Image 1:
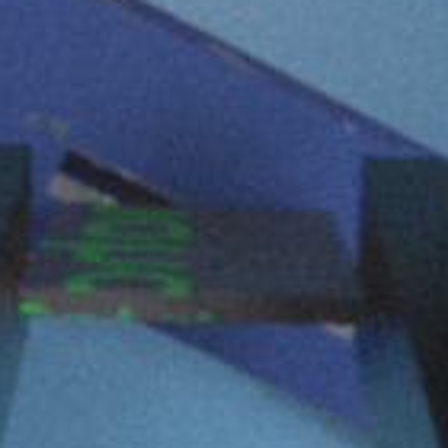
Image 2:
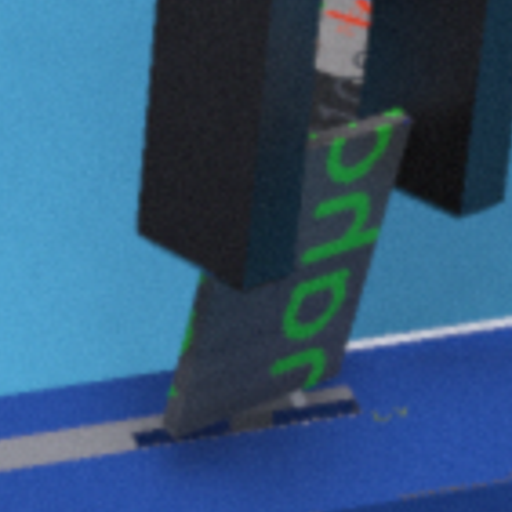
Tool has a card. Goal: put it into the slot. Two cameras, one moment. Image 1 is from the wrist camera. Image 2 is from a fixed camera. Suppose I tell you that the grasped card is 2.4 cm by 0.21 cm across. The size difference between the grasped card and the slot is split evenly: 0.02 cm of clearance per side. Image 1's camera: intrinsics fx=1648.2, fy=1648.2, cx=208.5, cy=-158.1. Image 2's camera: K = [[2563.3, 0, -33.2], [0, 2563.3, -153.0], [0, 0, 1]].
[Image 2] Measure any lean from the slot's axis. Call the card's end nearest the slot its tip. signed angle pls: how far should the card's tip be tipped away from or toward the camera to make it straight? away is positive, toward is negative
+5°

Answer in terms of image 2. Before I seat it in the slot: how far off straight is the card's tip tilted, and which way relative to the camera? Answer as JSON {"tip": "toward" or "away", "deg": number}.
{"tip": "toward", "deg": 5}

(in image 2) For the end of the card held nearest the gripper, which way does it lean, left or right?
right

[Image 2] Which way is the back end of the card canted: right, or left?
It's canted right.

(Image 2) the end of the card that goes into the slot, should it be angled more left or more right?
right

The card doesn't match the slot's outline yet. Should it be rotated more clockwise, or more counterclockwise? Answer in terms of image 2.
It should be rotated more clockwise.

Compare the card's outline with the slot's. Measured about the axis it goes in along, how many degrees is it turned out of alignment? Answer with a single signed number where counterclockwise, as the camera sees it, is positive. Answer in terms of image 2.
+26 degrees

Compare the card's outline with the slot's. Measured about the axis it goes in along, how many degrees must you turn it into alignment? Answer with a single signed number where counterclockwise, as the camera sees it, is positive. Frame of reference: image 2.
-26 degrees

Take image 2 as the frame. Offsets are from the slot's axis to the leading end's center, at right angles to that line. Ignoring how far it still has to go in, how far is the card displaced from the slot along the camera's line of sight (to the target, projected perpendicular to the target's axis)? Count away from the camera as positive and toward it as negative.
-1.2 mm
